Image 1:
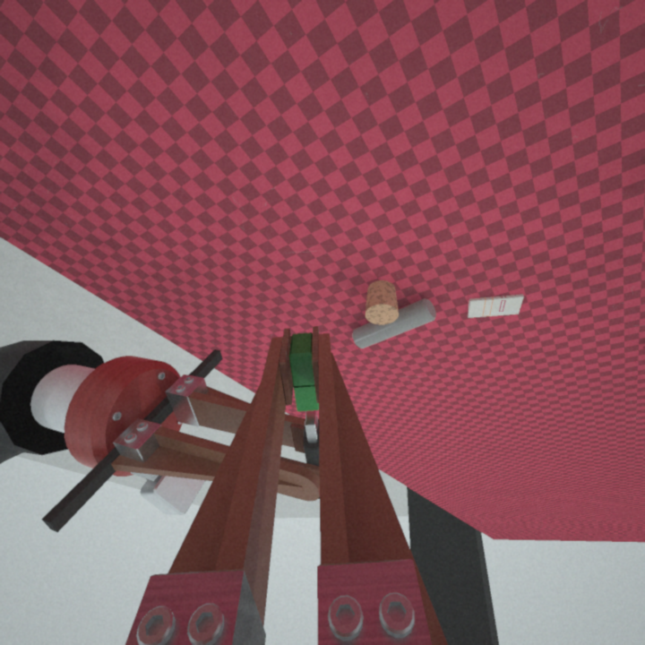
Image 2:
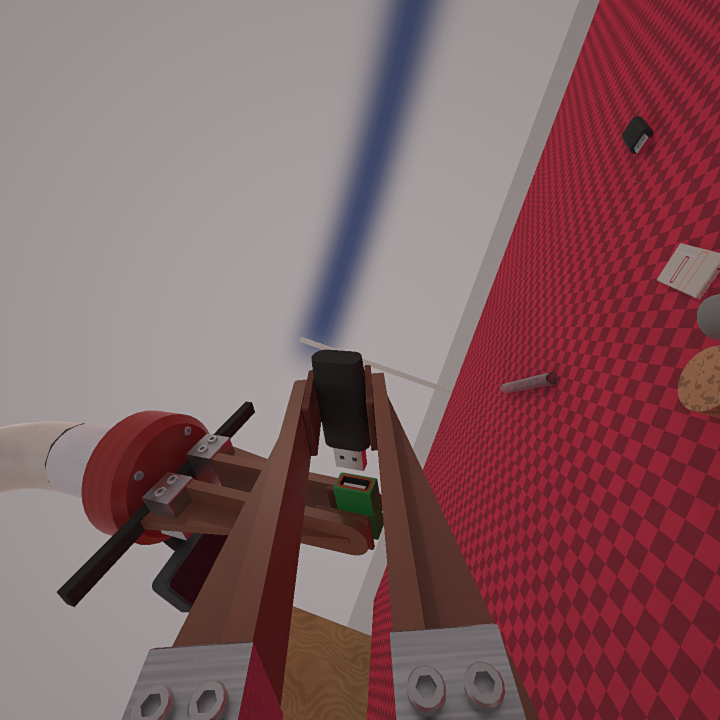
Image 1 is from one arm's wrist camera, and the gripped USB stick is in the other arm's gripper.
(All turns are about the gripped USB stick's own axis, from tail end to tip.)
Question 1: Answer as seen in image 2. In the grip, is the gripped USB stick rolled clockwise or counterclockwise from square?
clockwise
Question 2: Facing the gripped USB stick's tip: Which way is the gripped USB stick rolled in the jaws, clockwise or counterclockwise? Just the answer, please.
counterclockwise
